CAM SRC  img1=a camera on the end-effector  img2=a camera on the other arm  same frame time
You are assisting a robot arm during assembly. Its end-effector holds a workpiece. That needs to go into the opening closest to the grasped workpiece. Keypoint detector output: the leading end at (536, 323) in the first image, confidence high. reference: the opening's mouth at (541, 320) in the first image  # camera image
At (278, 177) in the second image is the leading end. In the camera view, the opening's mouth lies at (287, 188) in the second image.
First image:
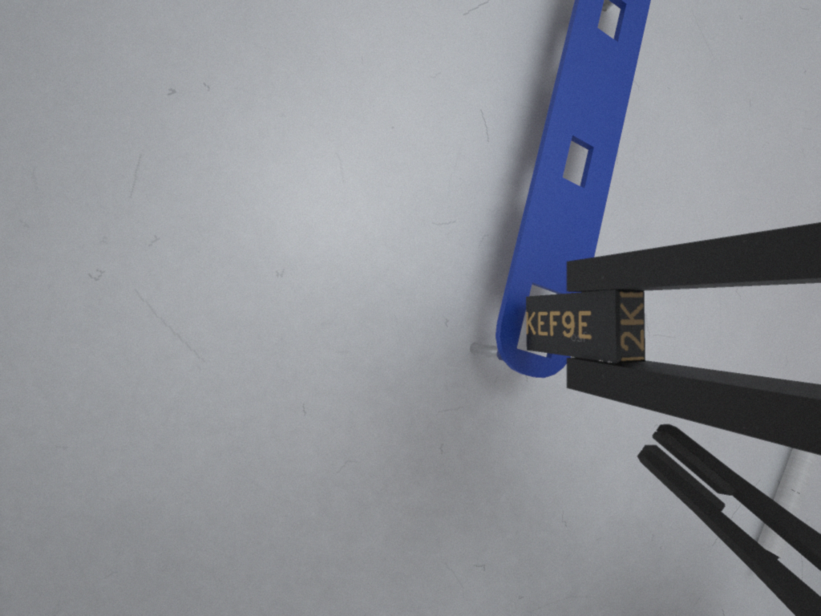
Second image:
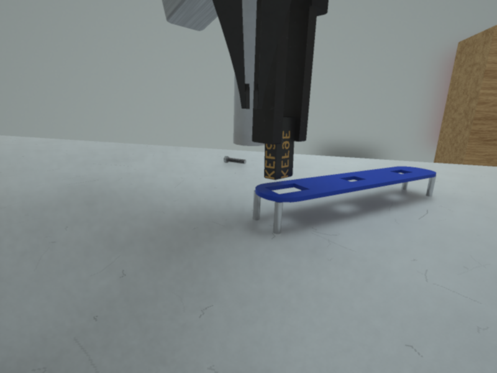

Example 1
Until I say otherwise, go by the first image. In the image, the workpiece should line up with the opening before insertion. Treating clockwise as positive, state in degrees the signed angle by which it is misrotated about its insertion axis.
-16°

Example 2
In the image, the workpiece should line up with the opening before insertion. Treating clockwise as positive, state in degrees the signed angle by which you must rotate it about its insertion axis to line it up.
+16°

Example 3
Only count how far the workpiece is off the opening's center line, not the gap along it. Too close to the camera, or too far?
Too close.

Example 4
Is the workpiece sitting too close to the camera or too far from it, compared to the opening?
Too close

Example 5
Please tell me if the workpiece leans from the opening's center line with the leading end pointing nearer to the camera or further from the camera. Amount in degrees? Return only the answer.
3° further

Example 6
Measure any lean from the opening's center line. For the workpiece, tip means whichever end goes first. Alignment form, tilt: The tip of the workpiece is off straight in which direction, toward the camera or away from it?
The tip is off straight by 3° away from the camera.
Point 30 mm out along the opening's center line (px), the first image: (607, 323)
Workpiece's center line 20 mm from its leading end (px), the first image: (577, 324)
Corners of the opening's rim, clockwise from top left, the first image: (532, 282), (565, 294), (551, 358), (516, 348)
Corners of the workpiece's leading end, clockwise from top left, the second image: (265, 178), (281, 174), (291, 176), (275, 180)
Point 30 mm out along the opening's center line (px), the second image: (290, 142)
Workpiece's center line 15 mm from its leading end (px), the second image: (279, 155)
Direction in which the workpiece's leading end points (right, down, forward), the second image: [-0.01, 0.98, 0.22]
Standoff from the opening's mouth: 6.1 mm
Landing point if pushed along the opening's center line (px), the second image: (278, 186)
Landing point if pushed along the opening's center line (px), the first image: (526, 322)
